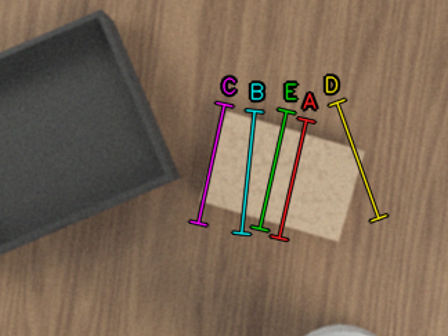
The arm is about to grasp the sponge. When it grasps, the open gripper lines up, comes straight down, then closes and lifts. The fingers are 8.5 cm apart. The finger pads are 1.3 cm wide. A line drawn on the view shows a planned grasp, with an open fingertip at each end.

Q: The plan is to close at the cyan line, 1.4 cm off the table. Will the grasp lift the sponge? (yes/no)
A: yes
